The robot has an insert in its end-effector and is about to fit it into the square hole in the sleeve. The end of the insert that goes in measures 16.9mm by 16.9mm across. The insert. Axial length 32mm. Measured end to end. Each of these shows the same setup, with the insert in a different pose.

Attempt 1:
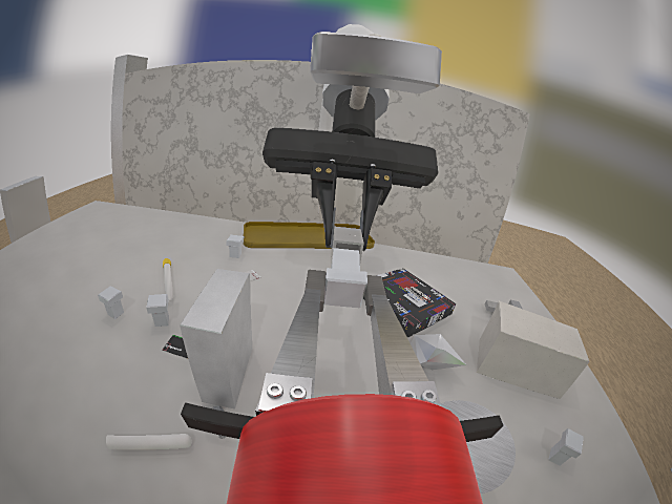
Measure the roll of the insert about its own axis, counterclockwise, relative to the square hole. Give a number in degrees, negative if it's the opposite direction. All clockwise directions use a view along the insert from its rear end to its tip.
0
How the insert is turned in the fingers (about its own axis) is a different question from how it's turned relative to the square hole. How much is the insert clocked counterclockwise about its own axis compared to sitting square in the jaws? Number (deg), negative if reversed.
0

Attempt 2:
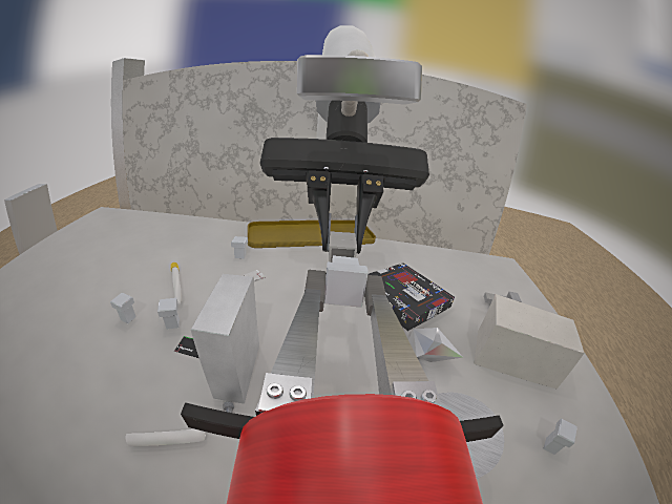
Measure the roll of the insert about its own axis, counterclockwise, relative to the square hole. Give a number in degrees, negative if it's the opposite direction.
-2
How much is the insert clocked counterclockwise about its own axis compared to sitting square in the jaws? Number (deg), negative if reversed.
0

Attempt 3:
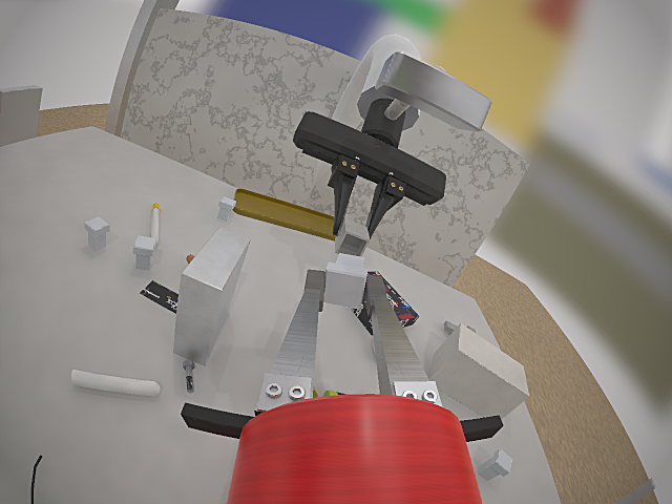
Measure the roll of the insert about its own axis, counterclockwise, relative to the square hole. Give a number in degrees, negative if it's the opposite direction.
+17
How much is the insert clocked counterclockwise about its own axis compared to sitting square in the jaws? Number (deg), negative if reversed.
0

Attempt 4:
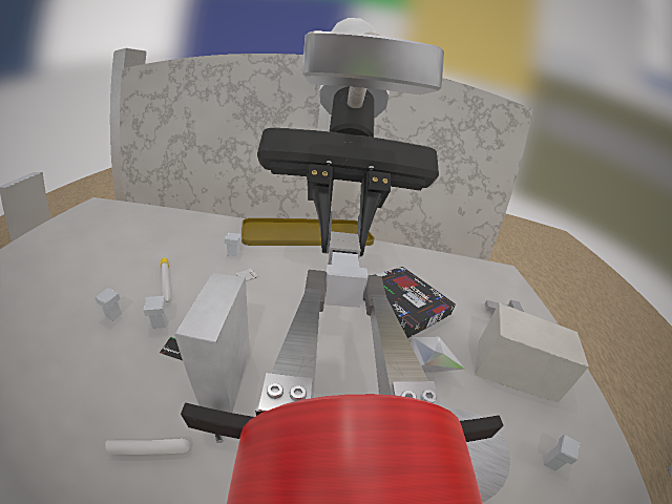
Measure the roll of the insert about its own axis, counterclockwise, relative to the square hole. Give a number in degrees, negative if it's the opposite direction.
0
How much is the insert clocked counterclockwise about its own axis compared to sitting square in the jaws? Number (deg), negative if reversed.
0

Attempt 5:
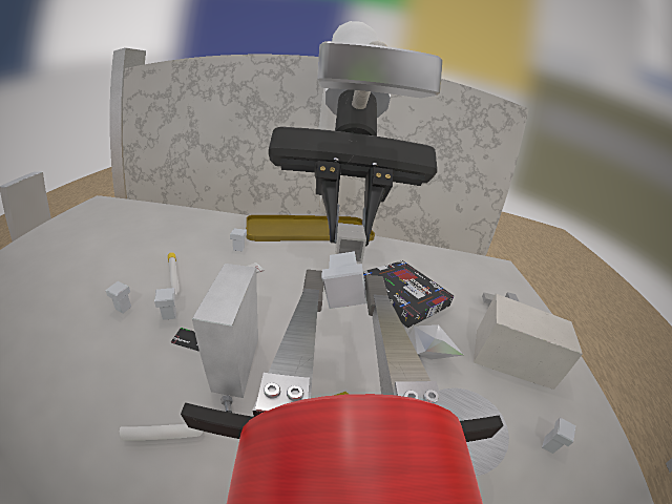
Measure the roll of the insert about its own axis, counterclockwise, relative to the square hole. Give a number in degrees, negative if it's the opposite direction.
+16
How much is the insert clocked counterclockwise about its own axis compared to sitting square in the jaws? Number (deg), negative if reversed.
+16

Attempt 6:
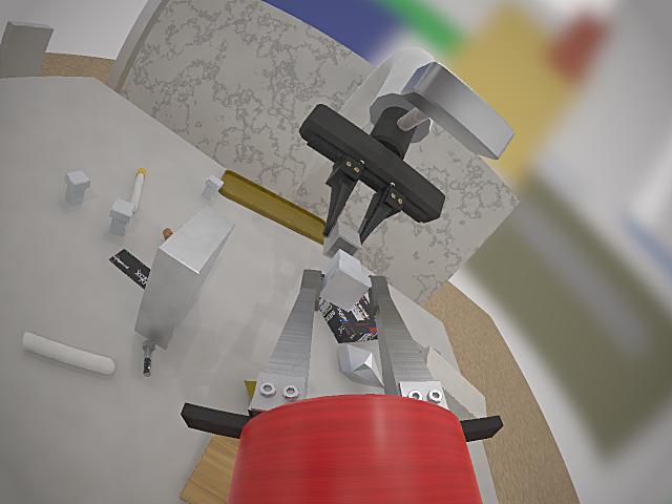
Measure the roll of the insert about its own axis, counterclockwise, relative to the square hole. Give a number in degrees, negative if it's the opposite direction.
0
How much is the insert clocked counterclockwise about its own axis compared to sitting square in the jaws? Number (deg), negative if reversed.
-28

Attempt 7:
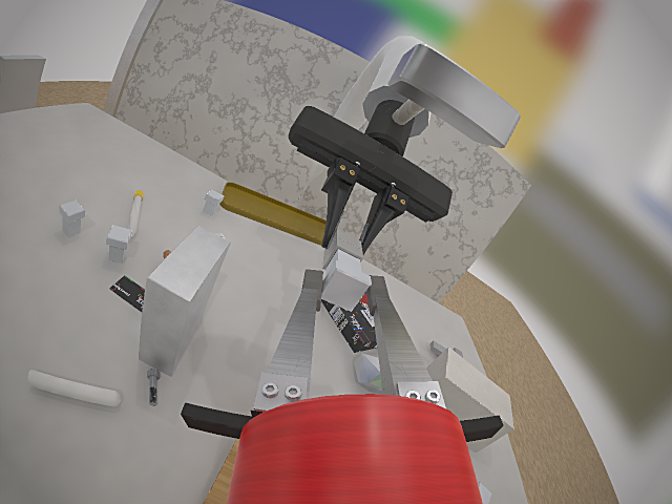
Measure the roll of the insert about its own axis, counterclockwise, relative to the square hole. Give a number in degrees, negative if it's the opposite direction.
0
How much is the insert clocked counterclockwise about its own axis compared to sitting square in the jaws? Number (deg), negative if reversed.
-22

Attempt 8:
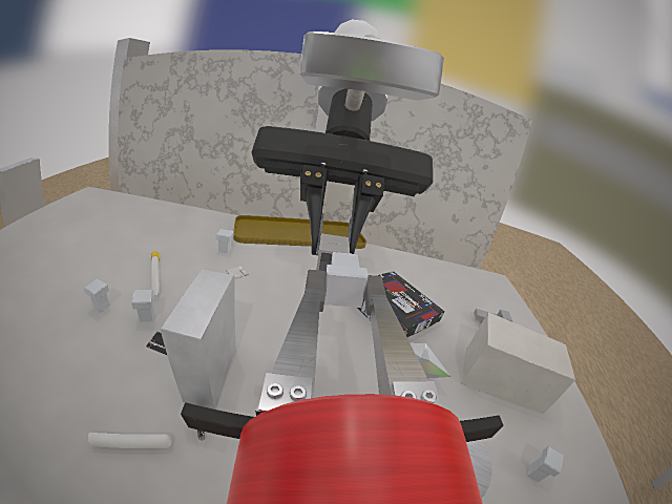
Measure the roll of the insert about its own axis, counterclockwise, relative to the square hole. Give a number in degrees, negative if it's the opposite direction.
+3
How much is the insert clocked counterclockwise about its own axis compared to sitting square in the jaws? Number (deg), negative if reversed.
0
